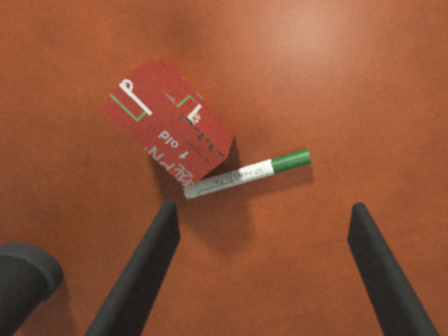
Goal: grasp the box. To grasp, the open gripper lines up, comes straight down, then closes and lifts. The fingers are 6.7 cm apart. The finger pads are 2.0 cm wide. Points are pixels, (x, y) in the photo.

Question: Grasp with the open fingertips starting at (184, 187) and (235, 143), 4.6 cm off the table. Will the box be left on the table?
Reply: No.
